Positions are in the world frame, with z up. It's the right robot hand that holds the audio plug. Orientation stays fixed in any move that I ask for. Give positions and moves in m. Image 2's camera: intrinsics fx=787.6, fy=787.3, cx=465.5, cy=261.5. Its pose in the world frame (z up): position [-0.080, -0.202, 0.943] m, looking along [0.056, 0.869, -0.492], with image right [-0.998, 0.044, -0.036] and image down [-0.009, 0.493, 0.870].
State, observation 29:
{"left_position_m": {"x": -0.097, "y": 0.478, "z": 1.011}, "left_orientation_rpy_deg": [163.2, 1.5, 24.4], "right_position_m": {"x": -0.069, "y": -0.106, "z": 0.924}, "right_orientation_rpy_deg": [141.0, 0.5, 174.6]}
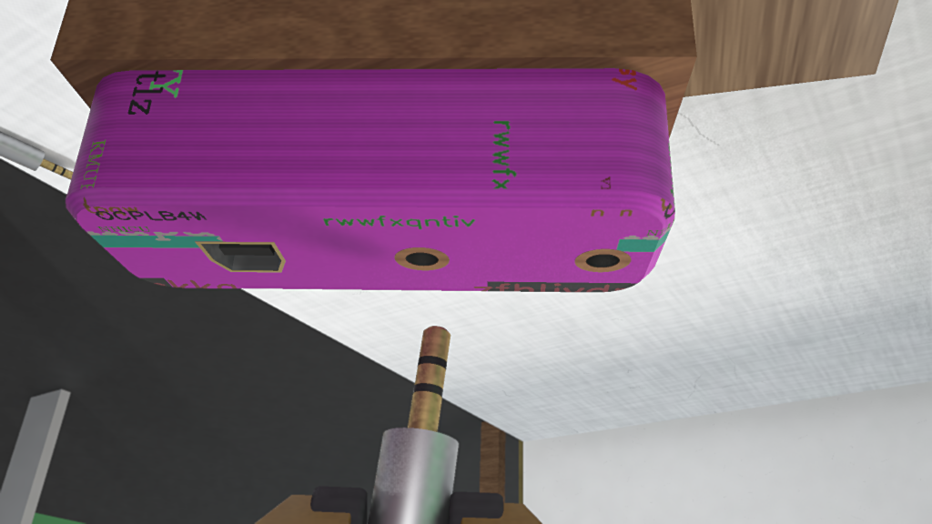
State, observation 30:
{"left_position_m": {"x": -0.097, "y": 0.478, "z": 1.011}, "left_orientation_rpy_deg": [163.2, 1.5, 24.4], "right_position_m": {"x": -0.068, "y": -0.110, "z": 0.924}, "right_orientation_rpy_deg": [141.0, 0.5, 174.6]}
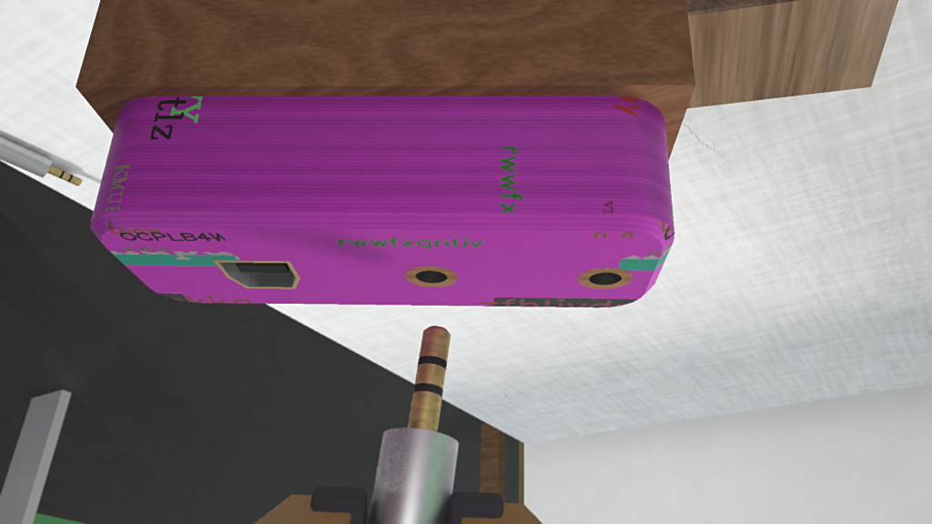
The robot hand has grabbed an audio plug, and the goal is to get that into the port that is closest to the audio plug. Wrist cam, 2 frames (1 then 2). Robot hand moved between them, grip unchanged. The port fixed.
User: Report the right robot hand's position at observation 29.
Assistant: {"x": -0.069, "y": -0.106, "z": 0.924}
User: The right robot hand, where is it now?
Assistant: {"x": -0.068, "y": -0.110, "z": 0.924}
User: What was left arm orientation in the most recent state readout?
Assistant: [163.2, 1.5, 24.4]
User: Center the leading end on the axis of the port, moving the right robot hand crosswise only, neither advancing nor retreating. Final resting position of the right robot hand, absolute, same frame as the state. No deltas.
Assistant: {"x": -0.067, "y": -0.110, "z": 0.924}
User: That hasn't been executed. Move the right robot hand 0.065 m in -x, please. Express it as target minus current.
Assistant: {"x": -0.065, "y": 0.000, "z": 0.000}
